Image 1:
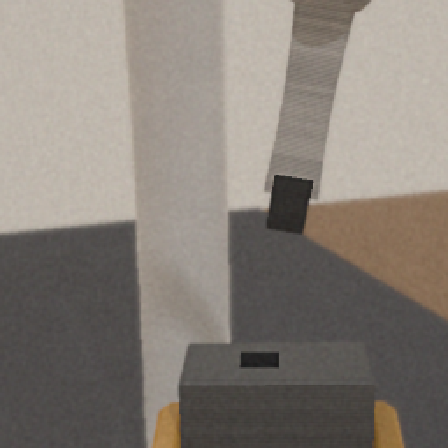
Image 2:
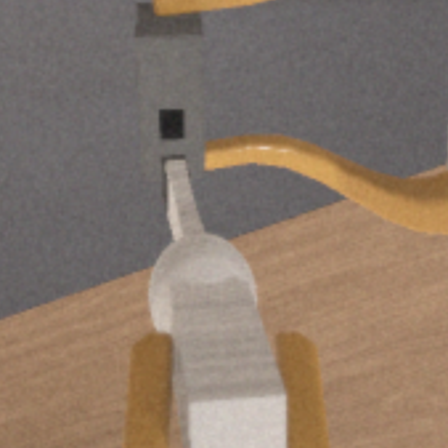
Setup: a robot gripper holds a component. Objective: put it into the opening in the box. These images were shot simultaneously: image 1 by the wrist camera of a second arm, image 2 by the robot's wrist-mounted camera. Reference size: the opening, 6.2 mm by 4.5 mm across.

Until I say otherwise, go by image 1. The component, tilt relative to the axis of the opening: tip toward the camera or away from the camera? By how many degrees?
Away, 5°

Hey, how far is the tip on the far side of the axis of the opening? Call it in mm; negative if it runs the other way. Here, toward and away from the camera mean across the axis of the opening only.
0

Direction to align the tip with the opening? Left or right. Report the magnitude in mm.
Left, 4 mm

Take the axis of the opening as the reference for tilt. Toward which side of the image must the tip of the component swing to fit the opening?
Right

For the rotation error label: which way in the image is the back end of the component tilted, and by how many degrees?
Right, 10°
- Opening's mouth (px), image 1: [259, 359]
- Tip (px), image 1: [284, 226]
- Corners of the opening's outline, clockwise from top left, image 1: [240, 352], [279, 352], [279, 367], [239, 367]
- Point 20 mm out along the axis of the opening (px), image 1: [257, 240]
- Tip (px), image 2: [172, 171]
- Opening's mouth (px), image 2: [171, 124]
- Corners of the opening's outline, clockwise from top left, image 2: [158, 109], [183, 108], [184, 139], [160, 140]
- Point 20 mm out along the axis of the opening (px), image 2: [173, 186]
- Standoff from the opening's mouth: 22 mm
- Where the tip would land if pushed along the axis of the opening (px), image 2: [170, 104]
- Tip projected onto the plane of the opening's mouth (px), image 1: [285, 359]

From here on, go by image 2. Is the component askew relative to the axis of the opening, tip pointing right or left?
Left

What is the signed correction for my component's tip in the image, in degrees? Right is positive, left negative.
5°
